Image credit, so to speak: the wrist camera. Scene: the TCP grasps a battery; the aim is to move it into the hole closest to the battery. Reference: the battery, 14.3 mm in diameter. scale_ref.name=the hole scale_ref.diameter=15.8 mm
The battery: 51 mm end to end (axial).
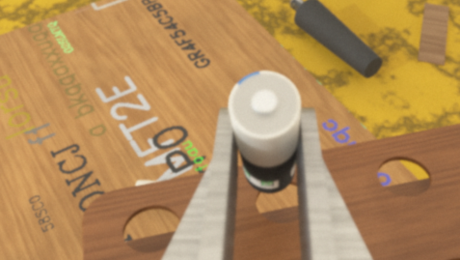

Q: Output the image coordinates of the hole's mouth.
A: [283, 200]

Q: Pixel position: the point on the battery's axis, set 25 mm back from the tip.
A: [267, 141]

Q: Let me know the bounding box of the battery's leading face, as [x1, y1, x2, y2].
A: [244, 144, 294, 193]

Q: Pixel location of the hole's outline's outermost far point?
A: [283, 179]

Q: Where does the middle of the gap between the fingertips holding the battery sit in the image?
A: [267, 128]

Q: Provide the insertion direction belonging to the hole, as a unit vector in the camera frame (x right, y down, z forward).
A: [0.00, 0.72, 0.70]

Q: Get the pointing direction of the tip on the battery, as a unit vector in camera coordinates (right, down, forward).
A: [0.02, 0.33, 0.94]

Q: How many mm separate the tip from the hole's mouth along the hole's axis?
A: 9 mm

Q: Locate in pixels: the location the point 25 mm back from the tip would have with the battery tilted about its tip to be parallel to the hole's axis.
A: [269, 102]

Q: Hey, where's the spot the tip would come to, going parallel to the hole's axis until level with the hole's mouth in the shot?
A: [269, 190]

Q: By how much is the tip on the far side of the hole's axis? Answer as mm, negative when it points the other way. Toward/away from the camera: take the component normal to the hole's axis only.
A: 4

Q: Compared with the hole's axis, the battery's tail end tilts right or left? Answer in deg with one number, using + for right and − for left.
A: -1

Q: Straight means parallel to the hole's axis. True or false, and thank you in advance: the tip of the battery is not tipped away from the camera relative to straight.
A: False

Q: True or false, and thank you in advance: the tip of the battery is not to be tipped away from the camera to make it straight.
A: True

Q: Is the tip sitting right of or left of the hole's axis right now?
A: left

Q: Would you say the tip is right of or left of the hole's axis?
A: left

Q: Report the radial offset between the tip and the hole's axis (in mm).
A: 6
